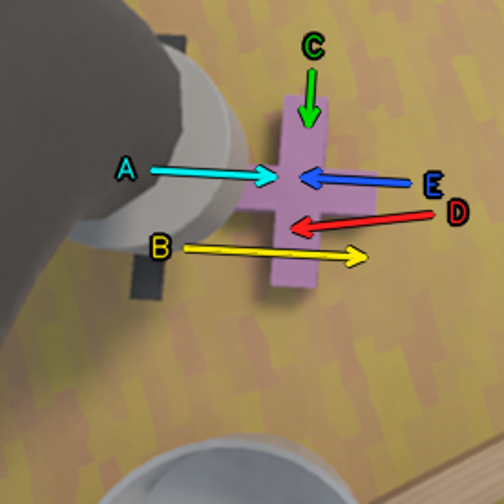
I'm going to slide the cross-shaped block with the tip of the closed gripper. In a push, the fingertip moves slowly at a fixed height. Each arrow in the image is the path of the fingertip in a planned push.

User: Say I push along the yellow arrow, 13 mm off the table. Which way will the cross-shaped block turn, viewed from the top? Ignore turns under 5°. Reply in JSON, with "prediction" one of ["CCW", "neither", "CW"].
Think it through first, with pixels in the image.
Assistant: The push goes from (185, 248) to (363, 257).
In the image, it goes mostly right.
The center of mass is at (301, 191).
The push's line passes below the center of mass.
Pushing right, below the center of mass, turns it counterclockwise.
Answer: {"prediction": "CCW"}
